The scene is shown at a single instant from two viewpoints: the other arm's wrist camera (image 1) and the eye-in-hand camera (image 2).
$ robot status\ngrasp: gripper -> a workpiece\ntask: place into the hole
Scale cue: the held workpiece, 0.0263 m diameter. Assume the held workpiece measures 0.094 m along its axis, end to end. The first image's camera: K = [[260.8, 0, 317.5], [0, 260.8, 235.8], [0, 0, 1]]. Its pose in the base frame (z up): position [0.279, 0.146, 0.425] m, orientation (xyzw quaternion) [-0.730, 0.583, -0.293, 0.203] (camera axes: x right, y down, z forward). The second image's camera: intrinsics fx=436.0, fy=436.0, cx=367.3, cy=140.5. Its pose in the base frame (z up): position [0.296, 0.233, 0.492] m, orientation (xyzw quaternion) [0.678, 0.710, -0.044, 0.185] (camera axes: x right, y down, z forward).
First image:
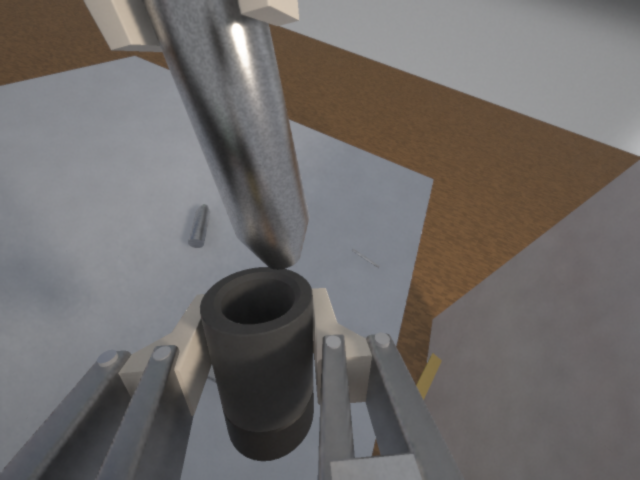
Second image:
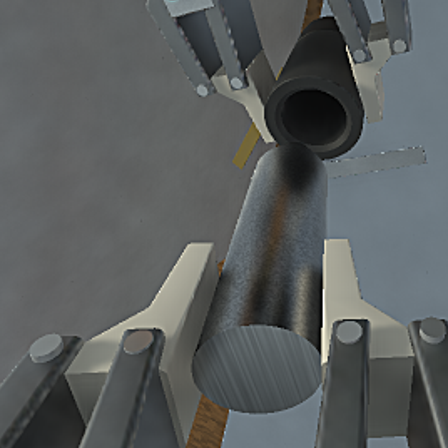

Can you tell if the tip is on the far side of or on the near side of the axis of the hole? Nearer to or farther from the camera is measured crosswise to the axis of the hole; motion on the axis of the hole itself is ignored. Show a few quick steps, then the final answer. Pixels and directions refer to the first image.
The first image: tip at (283, 258), hole at (258, 294)
The second image: tip at (294, 157), hole at (313, 121)
Let g be the gap along the axis, d the offset away from the first image's camera, and s the offset to the right in the first image
s ≈ 10.3 mm
In the first image it looks 11.9 mm out along the axis: 0.81 g + 0.58 d - 0.04 s = 11.9
In the second image it looks -2.7 mm across the axis (right is positive): 0.66 d - 0.75 s = -2.7
Solving: g = 9.7 mm, d = 7.6 mm
Final answer: Far side

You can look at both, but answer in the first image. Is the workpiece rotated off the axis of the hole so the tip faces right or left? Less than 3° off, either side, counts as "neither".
Right

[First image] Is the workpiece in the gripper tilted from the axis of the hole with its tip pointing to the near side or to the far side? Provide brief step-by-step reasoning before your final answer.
If it were straight, the workpiece would be seen about 61° from end-on
It's seen about 55° from end-on
Its back end leans 61 - 55 = 6° to the near side, so its tip points to the far side
Final answer: Far side
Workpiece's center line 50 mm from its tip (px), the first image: (241, 118)
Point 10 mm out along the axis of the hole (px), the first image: (255, 270)
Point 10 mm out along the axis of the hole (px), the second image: (308, 135)
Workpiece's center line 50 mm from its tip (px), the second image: (281, 236)
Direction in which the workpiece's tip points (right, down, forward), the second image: [-0.07, -0.43, 0.90]
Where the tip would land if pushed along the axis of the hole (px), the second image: (299, 143)
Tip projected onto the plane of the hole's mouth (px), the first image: (284, 279)

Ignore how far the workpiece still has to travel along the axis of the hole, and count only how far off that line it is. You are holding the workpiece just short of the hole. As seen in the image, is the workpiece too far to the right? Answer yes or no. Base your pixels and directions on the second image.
No
